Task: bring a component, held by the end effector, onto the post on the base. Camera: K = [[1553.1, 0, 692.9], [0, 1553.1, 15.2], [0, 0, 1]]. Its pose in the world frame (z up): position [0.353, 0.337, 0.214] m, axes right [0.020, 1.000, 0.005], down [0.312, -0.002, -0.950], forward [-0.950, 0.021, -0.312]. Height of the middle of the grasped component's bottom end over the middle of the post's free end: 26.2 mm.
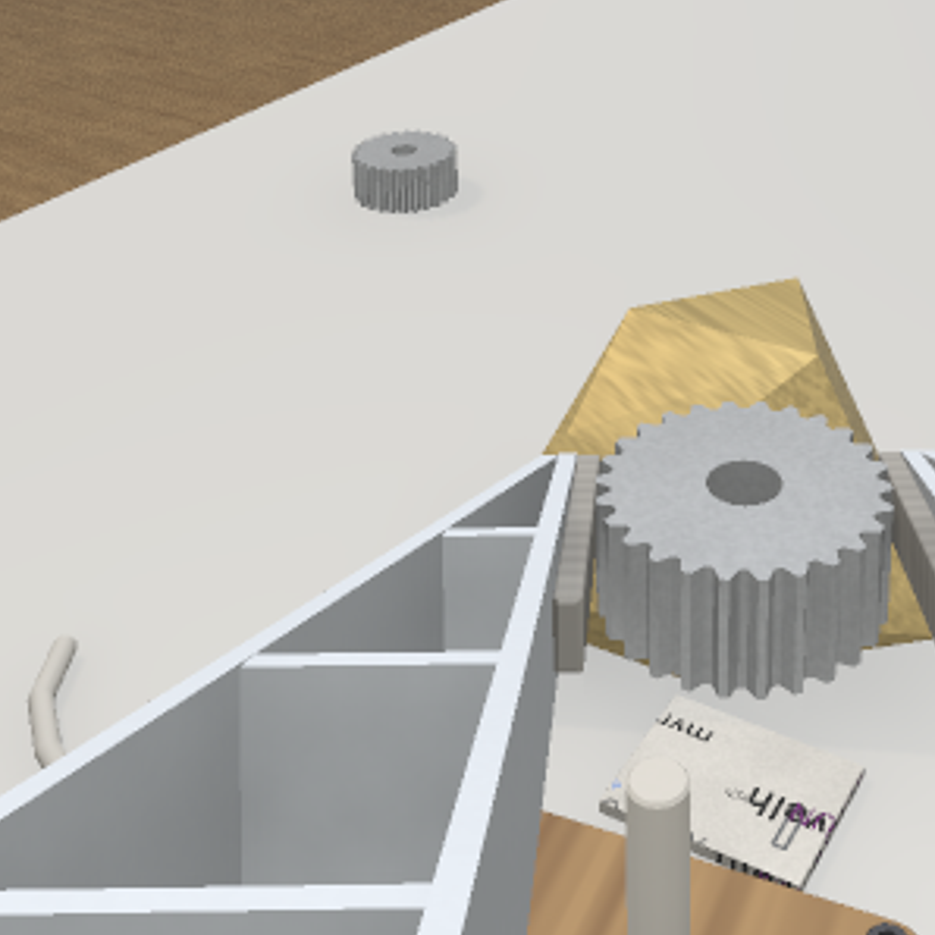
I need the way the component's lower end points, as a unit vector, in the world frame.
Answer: [0.00, 0.00, -1.00]
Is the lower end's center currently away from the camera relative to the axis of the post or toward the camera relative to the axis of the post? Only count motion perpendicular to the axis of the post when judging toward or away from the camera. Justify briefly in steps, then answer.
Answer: Lower end at (742, 593), post at (658, 779)
Gap along the axis ≈ 26.2 mm
Pushed straight on, it lands at (738, 806)
Its miss has a component of 26.2 px toward the camera
Scale that way ≈ 7.61 px/mm
Offset = 26.2 / 7.61 = 3.4 mm
So: Toward
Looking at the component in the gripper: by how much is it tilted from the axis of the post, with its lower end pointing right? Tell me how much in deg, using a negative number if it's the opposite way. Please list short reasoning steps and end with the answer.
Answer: Lower end at (742, 593)
10 mm back along its center line: (744, 505)
If it were straight, that would be at (744, 505)
The difference has a component of 0.0 px left
At about 10.51 px/mm, that's 0.0 / 10.51 = 0.0 mm
Its top leans asin(0.0 / 10) = 0° that way
So: 0
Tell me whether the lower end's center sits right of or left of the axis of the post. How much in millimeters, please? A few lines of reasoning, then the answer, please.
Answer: Lower end at (742, 593), post at (658, 779)
Gap along the axis ≈ 26.2 mm
Pushed straight on, it lands at (738, 806)
Its miss has a component of 80.8 px right
Scale that way ≈ 9.66 px/mm
Offset = 80.8 / 9.66 = 8.4 mm
So: Right, 8.4 mm
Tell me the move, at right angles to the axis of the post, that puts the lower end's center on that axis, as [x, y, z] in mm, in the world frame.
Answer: [-3.7, -8.3, 0.0]
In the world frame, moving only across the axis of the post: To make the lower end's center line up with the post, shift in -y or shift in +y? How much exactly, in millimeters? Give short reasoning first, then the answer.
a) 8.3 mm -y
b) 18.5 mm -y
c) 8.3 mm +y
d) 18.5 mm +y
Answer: Move right ≈ -8.4 mm, along [0.03, 1.00, 0.00]
Move away from the camera ≈ 3.4 mm, along [-1.00, 0.03, 0.00]
y: -8.4 × 1.0 + 3.4 × 0.03 = -8.3 mm
So: a
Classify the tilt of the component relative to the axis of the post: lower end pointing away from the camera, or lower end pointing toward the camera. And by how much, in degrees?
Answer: 0°
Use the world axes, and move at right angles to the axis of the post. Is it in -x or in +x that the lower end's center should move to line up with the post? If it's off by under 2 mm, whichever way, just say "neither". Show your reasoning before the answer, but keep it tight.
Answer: Move right ≈ -8.4 mm, along [0.03, 1.00, 0.00]
Move away from the camera ≈ 3.4 mm, along [-1.00, 0.03, 0.00]
x: -8.4 × 0.03 + 3.4 × -1.0 = -3.7 mm
So: -x
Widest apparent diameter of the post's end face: 57 px
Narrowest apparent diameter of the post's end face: 44 px
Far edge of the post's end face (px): (658, 757)
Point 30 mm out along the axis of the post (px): (657, 536)
